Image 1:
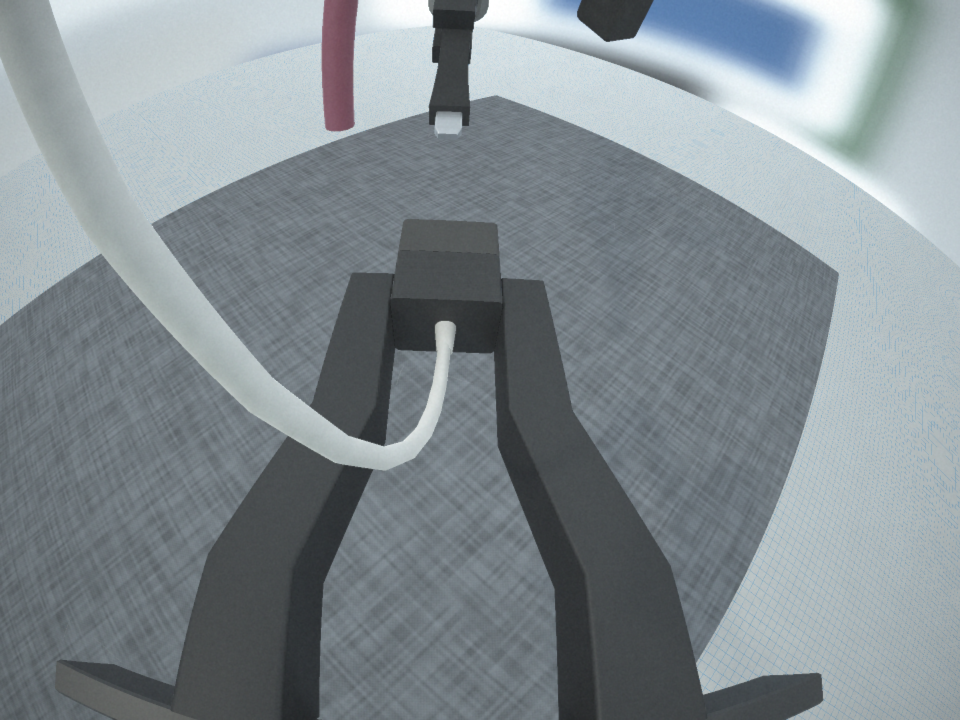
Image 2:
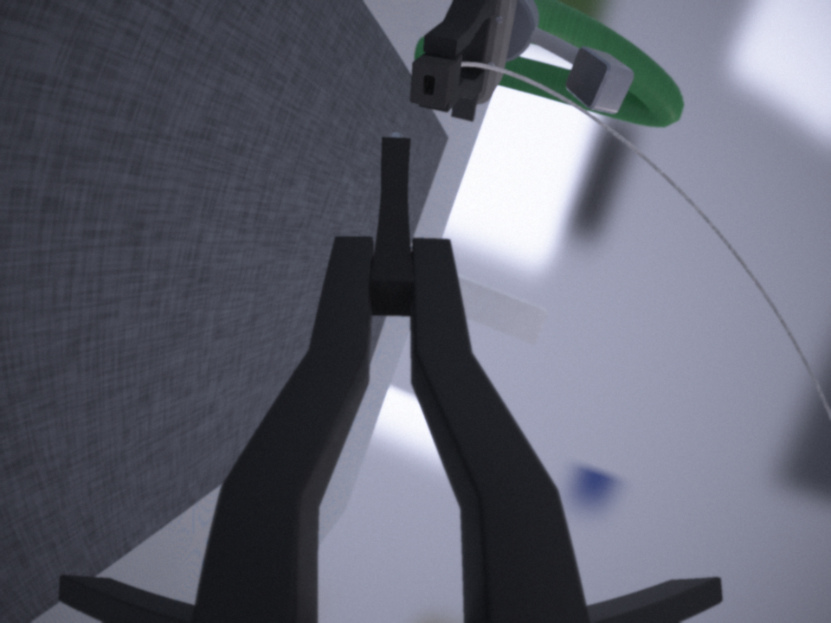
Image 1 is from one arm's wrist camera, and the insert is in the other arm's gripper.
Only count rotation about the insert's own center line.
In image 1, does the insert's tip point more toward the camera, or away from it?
Toward
